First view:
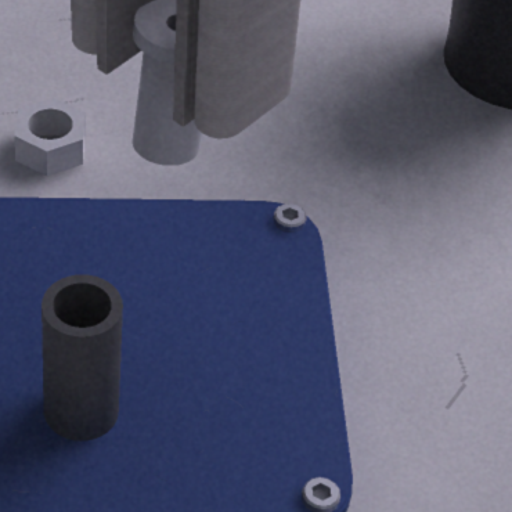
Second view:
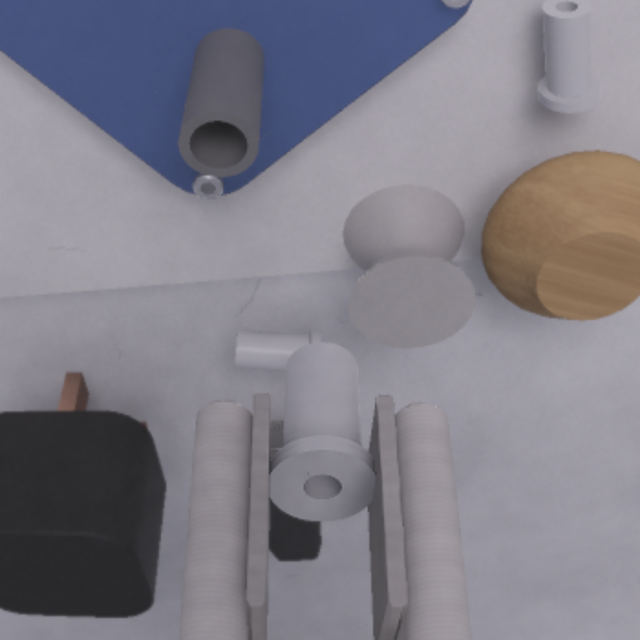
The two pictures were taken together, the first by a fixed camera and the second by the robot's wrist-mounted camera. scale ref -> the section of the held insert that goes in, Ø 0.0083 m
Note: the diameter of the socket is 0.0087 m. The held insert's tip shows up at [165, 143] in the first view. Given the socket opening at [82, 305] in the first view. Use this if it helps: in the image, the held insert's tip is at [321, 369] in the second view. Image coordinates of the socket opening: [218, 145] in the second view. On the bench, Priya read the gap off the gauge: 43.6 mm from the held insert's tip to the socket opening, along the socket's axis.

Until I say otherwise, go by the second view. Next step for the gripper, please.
Swing the held insert's rear end 6° away from the viewer, pivoting on its tip. Move the held insert 14.8 mm to the left. Then slide it straight in.
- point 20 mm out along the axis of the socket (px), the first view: [83, 211]
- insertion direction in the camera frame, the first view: [0.00, 0.70, 0.72]
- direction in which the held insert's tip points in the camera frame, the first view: [-0.07, 0.75, 0.65]
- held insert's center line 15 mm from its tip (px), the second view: [322, 466]
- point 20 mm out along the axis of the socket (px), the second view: [208, 231]
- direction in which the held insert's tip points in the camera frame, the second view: [0.02, -0.59, 0.81]
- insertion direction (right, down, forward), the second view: [0.01, -0.67, 0.74]
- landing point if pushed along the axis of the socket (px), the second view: [317, 149]
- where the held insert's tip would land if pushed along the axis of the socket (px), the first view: [152, 364]
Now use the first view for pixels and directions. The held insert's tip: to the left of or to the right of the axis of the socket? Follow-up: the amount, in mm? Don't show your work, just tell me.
right, 10.5 mm
